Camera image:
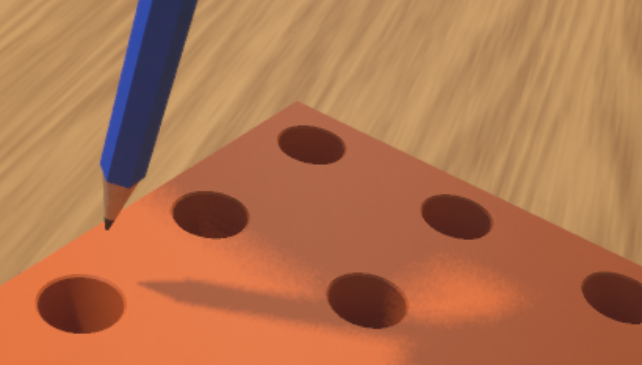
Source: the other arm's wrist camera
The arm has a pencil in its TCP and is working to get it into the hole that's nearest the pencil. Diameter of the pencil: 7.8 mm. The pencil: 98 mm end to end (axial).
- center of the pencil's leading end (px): (107, 228)
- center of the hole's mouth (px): (81, 302)
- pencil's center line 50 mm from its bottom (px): (161, 24)
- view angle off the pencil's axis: 36.7°
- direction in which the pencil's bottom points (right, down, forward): [-0.29, 0.54, 0.79]
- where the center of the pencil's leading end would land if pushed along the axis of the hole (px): (103, 290)
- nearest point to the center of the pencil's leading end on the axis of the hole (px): (83, 240)
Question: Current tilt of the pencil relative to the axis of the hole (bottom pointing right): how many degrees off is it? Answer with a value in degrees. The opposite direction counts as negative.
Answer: -6.9
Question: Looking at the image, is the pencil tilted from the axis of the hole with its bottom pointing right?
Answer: no
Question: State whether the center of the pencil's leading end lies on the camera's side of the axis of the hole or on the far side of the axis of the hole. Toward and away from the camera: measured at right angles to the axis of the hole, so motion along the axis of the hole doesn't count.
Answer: far side
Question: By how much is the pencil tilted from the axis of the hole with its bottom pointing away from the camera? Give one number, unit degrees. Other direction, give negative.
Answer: 16.5
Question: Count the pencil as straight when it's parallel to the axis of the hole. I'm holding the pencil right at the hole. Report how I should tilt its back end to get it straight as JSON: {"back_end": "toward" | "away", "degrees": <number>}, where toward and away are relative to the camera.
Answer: {"back_end": "away", "degrees": 16.5}
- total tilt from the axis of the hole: 17.9°
